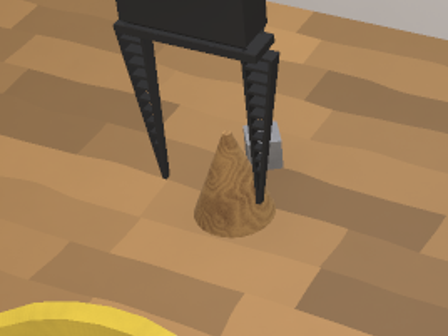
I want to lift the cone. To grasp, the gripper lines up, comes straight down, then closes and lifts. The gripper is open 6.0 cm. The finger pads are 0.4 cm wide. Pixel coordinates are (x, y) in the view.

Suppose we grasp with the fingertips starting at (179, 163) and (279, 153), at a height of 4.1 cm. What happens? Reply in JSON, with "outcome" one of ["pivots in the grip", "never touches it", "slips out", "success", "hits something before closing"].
{"outcome": "success"}
